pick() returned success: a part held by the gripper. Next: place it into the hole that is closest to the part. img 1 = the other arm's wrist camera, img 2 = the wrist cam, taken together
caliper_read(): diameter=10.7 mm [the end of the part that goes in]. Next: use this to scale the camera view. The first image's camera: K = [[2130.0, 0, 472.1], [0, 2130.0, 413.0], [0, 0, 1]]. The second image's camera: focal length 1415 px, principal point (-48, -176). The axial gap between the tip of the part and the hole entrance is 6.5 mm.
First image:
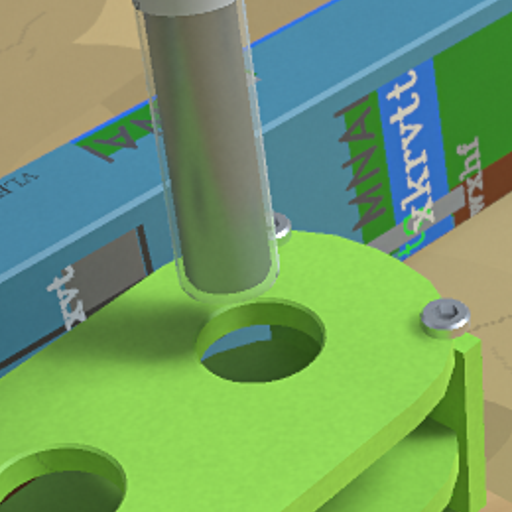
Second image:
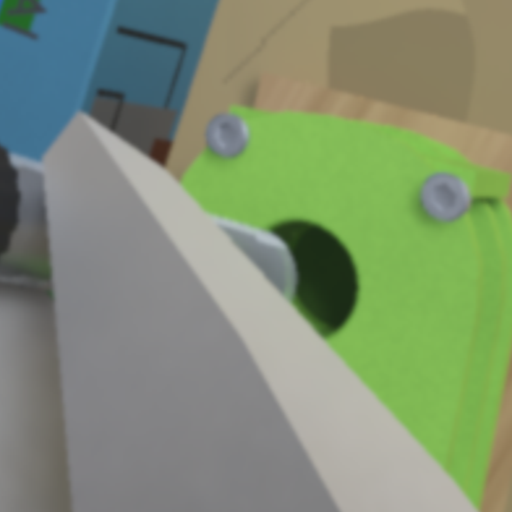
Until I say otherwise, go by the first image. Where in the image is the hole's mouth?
(259, 339)
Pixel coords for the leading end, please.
(230, 282)
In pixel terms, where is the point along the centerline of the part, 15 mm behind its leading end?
(211, 152)
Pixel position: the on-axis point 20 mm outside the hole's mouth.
(240, 186)
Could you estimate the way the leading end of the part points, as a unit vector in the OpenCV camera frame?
[0.07, 0.85, 0.53]
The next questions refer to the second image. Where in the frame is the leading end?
(255, 277)
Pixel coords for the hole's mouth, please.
(298, 280)
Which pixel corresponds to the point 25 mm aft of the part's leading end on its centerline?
(151, 252)
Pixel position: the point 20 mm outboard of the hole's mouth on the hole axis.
(243, 290)
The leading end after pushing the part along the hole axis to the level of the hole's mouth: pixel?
(272, 274)
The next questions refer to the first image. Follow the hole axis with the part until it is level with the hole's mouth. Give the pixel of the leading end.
(236, 329)
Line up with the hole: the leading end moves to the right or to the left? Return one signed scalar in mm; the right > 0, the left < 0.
2.3
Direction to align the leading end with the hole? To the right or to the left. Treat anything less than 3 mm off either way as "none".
none
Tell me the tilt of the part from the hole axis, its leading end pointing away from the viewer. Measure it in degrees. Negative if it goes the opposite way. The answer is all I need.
-10
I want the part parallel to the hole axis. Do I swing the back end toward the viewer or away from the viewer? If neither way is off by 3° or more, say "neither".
toward
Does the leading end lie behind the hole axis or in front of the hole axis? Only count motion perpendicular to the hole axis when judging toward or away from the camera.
behind
